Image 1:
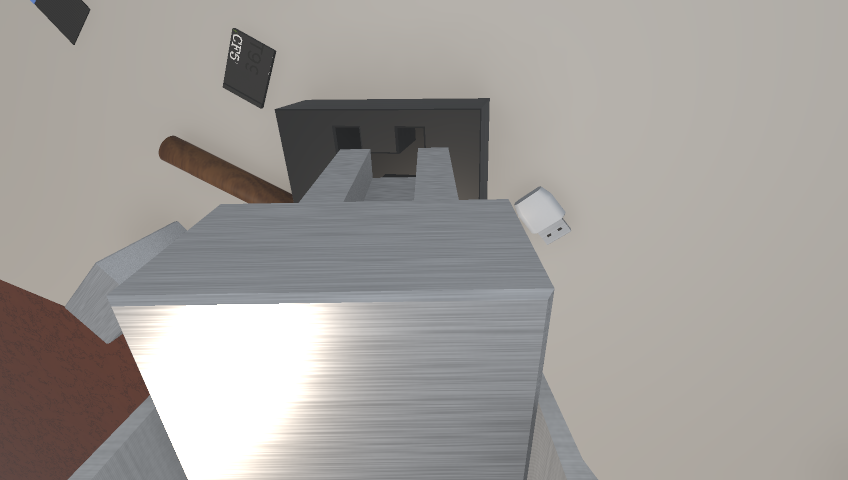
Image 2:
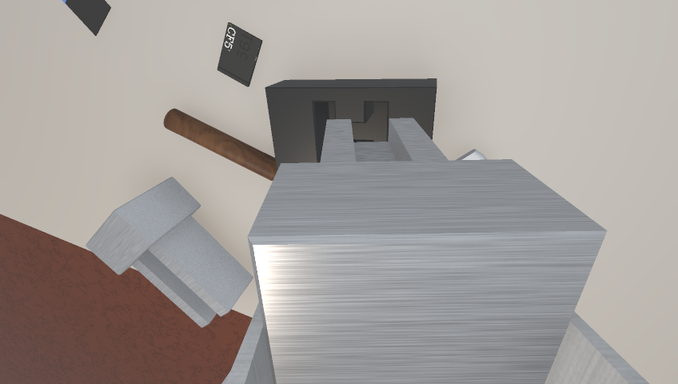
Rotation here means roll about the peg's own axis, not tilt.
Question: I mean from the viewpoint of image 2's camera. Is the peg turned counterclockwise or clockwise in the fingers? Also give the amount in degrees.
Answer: 0.0°
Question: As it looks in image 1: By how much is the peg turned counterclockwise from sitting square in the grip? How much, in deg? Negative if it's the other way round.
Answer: 0.0
